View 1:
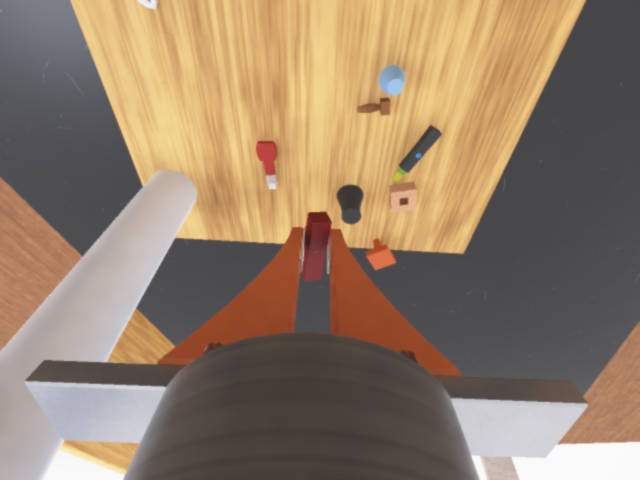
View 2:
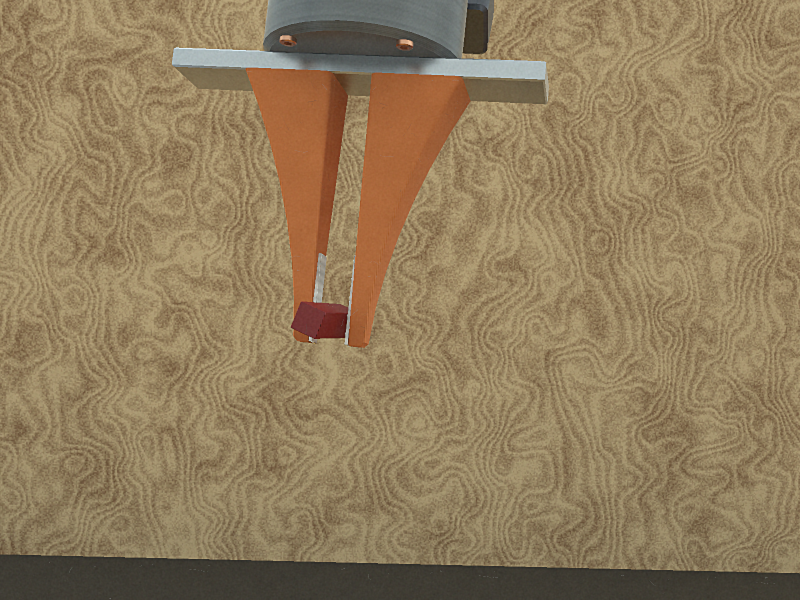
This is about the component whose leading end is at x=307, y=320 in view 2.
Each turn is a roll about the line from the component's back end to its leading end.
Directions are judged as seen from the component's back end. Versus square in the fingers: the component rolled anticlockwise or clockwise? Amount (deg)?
Anticlockwise, 18°

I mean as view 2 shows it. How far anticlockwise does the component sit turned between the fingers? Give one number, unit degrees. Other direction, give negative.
-18
